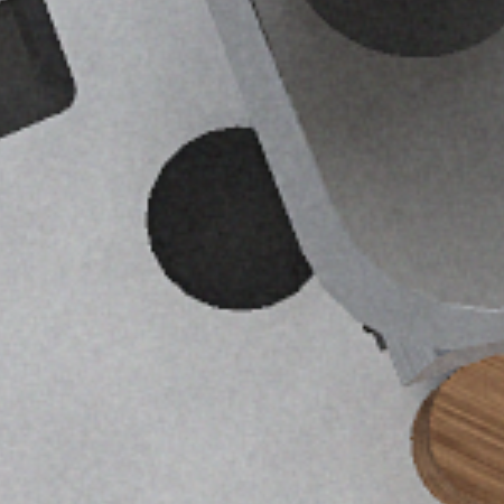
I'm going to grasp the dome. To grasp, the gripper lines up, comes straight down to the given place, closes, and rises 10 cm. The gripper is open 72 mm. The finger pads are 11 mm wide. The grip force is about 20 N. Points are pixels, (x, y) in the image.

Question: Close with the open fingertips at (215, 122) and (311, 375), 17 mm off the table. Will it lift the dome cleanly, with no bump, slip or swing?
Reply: No
